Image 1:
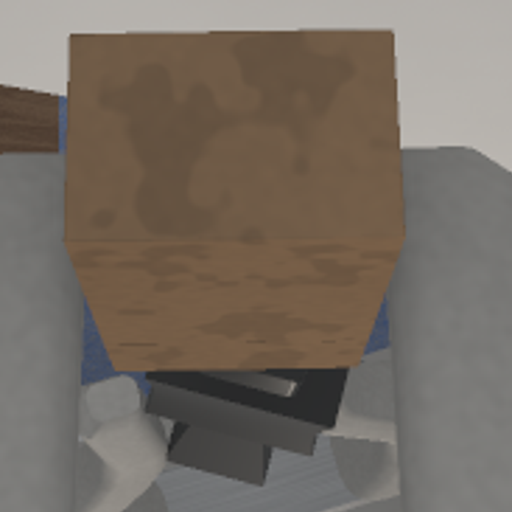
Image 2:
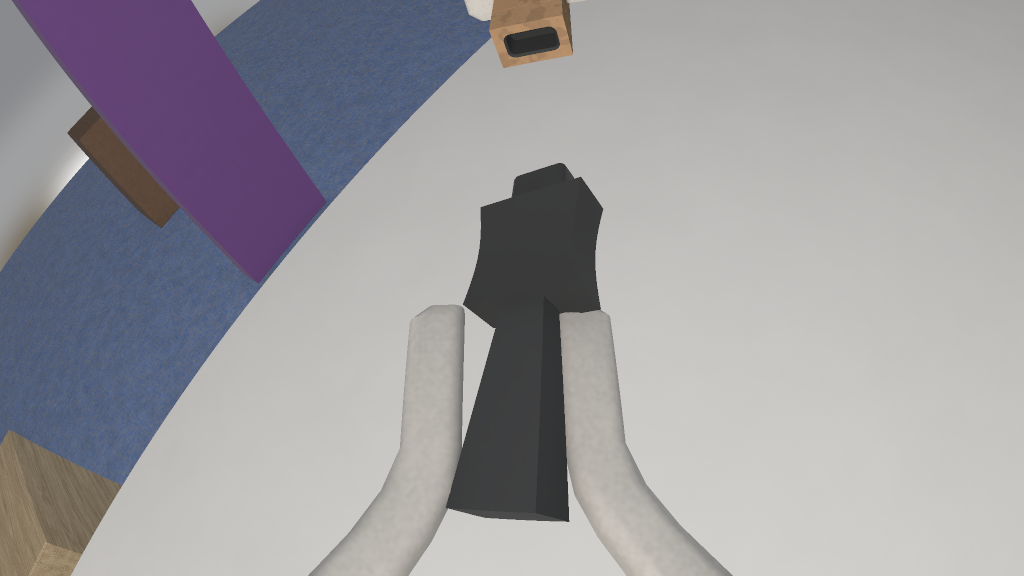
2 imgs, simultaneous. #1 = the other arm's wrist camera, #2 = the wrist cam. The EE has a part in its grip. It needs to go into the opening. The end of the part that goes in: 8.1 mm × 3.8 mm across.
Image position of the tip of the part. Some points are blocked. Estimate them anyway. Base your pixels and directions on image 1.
[255, 347]
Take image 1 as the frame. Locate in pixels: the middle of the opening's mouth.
[235, 291]
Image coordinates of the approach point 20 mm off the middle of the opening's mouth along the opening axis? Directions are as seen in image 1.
[236, 367]
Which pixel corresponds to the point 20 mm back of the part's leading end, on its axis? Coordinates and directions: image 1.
[238, 396]
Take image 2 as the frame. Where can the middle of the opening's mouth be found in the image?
[531, 42]
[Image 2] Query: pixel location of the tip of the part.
[544, 177]
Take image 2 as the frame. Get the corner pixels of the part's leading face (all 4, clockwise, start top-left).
[513, 177], [562, 161], [574, 178], [526, 192]
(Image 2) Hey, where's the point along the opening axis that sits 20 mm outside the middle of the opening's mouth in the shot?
[529, 113]
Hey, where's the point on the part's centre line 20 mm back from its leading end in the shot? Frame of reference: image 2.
[531, 303]
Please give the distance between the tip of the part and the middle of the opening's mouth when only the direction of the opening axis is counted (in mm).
30
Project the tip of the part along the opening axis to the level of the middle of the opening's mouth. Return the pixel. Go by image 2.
[544, 56]
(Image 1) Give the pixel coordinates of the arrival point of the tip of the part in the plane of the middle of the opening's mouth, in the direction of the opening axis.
[261, 226]
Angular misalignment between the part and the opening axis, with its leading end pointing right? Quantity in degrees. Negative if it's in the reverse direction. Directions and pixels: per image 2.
+4
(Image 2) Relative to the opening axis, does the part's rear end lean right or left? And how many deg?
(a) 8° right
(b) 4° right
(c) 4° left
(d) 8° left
c
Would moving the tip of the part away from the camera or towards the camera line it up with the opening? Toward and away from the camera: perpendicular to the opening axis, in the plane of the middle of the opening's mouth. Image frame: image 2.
towards
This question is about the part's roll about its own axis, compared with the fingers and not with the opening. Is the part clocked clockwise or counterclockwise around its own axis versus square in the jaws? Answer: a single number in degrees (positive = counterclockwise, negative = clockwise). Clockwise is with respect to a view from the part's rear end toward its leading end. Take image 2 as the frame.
+31
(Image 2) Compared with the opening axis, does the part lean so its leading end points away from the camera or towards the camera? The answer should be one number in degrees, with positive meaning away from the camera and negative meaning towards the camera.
-1
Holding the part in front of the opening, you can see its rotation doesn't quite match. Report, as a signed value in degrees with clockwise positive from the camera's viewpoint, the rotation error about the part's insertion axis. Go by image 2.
-15 degrees
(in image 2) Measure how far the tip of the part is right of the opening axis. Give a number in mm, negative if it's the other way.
+2
